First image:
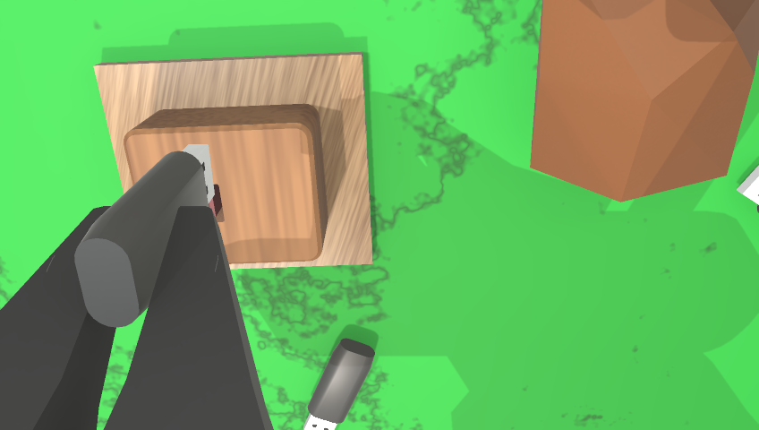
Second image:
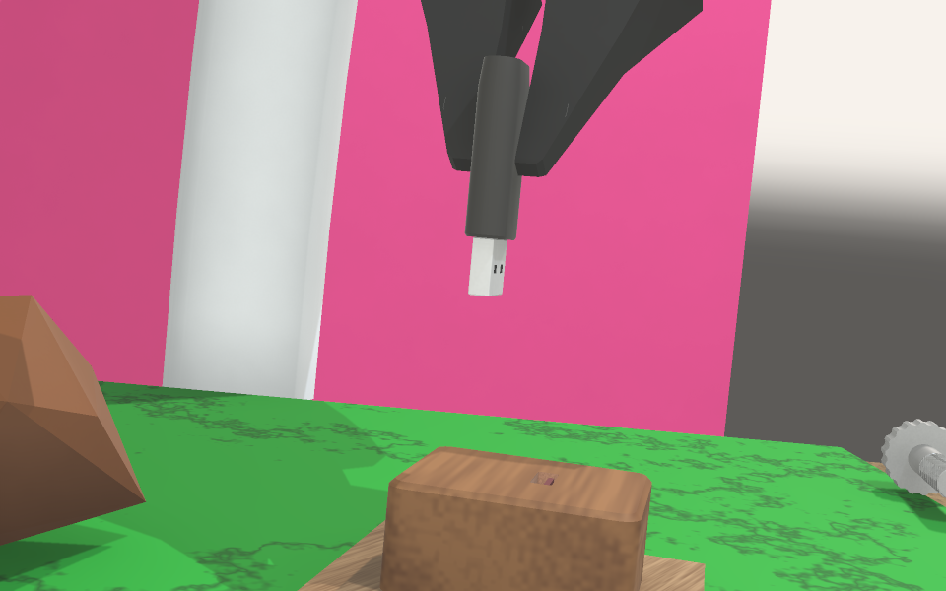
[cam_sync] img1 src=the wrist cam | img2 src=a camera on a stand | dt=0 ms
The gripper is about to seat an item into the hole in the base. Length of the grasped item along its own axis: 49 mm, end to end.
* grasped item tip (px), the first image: (201, 169)
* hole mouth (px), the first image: (213, 203)
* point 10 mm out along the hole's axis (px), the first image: (204, 217)
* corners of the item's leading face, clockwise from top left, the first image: (188, 143), (208, 143), (215, 195), (195, 195)
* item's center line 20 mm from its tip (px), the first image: (172, 205)
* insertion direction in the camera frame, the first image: [0.00, -0.41, 0.91]
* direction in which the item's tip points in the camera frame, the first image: [0.00, -0.41, 0.91]
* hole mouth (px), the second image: (544, 478)
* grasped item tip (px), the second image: (485, 294)
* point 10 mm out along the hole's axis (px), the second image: (548, 436)
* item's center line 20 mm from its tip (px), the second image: (494, 200)
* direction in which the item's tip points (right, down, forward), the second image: [-0.09, 0.99, 0.06]
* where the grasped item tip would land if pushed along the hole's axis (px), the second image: (466, 494)
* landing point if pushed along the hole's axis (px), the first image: (243, 119)
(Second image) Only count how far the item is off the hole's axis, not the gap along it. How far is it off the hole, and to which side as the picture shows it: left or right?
17.1 mm to the left
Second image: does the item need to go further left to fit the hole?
no
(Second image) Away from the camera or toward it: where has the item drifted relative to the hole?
Toward it
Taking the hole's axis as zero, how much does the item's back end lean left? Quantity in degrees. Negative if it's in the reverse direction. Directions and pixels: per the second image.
0.0
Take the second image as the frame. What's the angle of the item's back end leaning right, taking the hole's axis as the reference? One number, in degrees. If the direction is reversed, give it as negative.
0.0
